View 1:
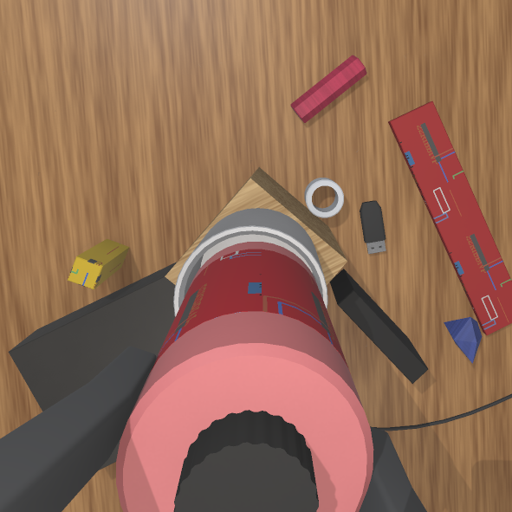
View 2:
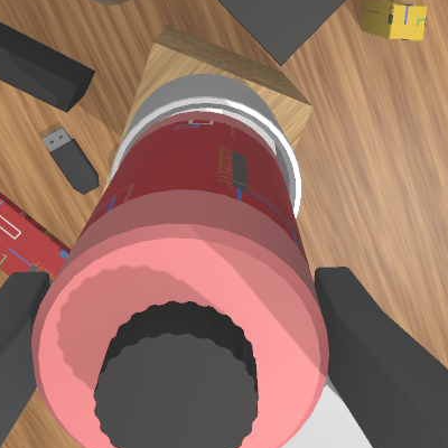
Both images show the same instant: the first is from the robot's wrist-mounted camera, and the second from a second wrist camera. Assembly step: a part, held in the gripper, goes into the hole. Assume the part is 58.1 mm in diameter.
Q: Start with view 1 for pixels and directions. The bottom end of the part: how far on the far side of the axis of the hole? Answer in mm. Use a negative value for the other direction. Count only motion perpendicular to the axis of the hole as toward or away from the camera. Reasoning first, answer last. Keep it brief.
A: View 1: leading end at (254, 305), hole at (251, 301)
View 2: leading end at (202, 192), hole at (206, 193)
Let g be the gap along the axis, d the offset away from view 1's camera, and s the offset to the right in view 1
s ≈ 1.5 mm
In view 1 it looks 1.3 mm out along the axis: 0.31 g + 0.95 d - 0.01 s = 1.3
In view 2 it looks -0.3 mm out along the axis: 0.3 g - 0.94 d + 0.15 s = -0.3
Solving: g = 1.3 mm, d = 1.0 mm
Answer: 1.0
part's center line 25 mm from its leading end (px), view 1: (253, 326)
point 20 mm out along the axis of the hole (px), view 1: (248, 317)
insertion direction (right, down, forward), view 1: [-0.08, -0.08, 0.99]
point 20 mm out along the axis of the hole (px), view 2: (207, 212)
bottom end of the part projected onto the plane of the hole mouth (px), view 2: (202, 191)
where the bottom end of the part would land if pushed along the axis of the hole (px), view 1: (254, 304)
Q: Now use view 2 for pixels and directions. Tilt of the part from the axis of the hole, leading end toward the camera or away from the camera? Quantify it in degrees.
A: 0°
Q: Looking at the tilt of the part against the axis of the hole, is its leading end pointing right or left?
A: right
